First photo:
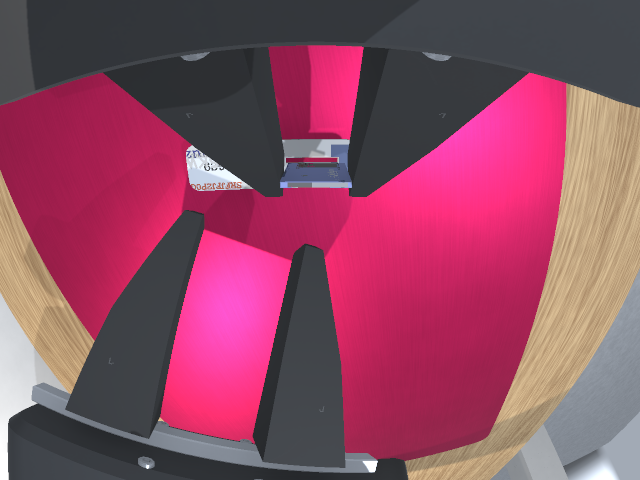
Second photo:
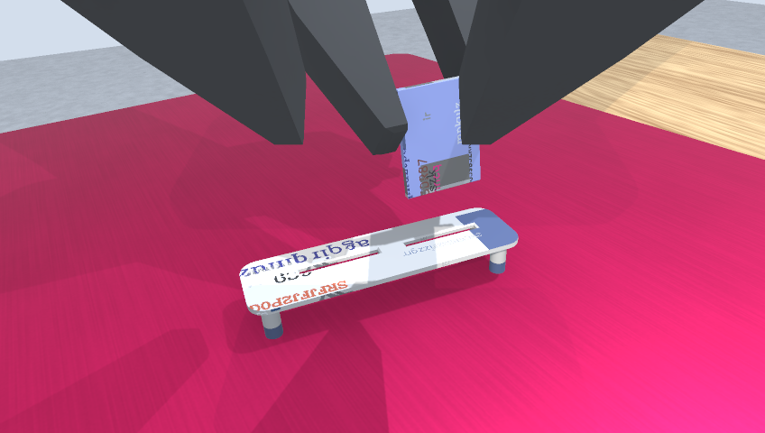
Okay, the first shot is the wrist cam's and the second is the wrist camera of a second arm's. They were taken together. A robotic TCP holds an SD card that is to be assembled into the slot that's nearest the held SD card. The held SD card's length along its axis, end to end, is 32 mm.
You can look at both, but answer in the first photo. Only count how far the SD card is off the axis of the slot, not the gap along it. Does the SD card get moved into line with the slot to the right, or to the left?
left
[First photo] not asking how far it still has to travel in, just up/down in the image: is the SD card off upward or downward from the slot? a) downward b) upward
b
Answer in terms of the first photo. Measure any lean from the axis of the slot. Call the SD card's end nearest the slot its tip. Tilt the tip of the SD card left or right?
Left
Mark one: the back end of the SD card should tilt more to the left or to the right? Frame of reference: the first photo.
right
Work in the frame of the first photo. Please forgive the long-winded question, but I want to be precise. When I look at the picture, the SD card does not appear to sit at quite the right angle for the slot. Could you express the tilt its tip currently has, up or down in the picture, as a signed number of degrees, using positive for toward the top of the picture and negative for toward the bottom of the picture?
-4°
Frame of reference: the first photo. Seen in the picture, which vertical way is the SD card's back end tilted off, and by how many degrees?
Up, 4°
